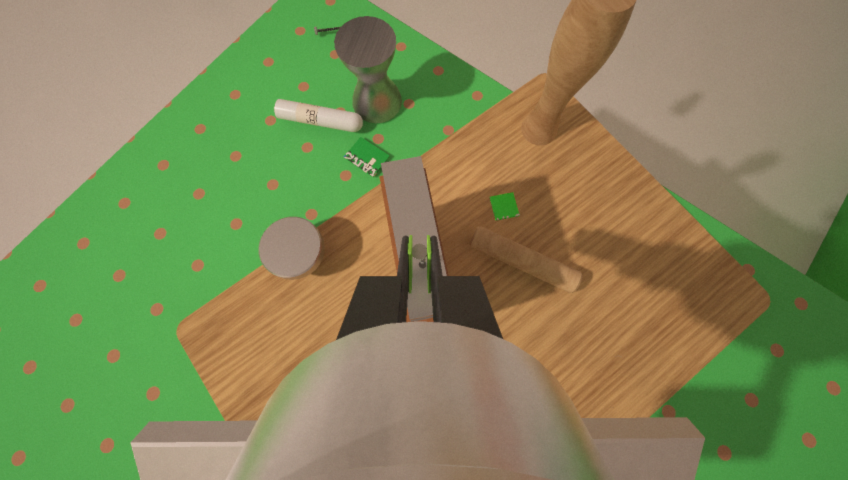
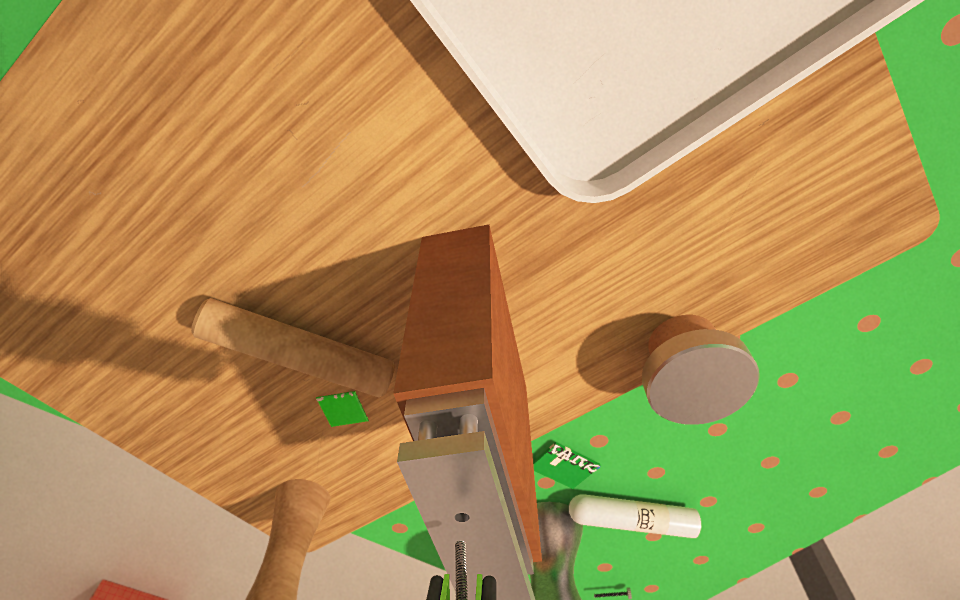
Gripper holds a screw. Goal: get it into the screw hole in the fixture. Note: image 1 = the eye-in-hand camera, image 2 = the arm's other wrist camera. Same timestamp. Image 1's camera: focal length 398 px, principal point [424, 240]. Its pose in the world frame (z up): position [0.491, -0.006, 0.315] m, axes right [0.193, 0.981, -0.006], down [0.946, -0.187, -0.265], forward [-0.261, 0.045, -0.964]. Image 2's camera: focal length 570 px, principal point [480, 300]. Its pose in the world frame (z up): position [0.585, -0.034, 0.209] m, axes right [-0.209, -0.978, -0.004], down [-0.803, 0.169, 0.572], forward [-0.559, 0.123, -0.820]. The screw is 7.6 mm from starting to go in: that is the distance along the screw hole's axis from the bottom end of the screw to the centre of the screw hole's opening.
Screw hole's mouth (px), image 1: [422, 264]
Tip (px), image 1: [422, 260]
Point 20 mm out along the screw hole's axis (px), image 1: [422, 255]
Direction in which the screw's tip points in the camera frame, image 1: [0.06, 0.22, 0.97]
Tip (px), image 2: [460, 543]
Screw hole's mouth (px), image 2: [462, 517]
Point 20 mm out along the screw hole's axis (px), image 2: [459, 589]
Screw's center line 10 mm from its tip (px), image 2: [461, 578]
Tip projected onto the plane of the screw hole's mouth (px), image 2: [461, 518]
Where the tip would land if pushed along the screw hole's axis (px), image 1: [423, 264]
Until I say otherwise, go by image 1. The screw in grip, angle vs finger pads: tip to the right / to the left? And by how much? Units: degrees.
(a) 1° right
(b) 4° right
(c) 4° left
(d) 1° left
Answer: b
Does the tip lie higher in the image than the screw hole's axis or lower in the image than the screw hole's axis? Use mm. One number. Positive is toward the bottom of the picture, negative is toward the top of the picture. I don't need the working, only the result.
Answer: -0.2
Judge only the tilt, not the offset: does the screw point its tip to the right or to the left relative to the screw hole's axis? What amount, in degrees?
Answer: 3° right
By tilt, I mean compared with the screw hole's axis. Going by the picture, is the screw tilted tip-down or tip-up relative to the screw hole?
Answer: tip-up
